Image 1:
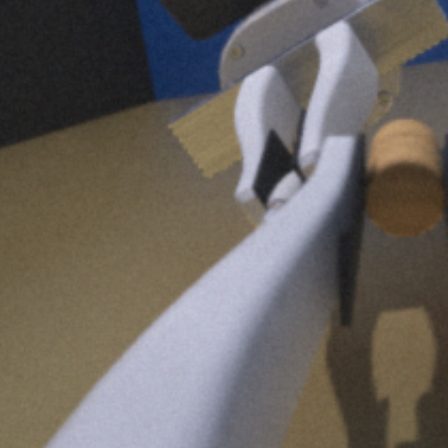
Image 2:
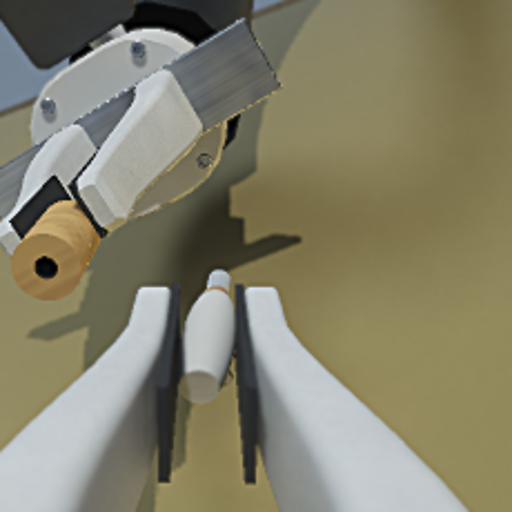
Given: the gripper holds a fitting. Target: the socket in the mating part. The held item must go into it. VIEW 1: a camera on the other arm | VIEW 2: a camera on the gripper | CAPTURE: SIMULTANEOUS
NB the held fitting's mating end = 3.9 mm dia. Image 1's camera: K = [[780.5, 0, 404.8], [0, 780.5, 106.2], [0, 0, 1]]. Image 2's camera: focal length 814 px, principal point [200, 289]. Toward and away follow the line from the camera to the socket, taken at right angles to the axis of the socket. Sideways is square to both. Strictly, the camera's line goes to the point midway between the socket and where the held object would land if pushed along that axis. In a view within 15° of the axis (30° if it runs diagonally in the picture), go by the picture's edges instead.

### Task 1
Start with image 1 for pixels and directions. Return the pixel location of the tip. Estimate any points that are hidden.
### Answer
[267, 227]
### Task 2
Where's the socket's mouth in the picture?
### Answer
[405, 152]
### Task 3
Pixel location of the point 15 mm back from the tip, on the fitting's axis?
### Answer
[287, 203]
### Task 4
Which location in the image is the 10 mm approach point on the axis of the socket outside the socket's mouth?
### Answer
[405, 136]
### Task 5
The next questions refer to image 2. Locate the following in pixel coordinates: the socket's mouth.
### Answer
[46, 267]
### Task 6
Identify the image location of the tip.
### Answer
[219, 279]
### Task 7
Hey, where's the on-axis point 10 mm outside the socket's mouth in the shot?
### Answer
[32, 287]
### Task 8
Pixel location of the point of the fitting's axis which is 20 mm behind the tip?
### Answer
[208, 337]
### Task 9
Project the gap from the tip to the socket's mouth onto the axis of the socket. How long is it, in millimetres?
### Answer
3.5 mm
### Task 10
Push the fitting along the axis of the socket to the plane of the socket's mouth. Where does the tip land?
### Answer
[220, 272]
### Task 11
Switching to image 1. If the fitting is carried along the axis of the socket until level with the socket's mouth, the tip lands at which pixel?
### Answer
[264, 234]
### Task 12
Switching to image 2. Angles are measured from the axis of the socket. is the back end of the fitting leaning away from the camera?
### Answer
yes
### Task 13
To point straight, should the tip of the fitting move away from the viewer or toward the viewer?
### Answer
away
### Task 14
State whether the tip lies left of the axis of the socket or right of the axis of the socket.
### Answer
Right
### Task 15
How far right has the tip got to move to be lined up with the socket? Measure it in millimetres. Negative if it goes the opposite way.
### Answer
-29.8
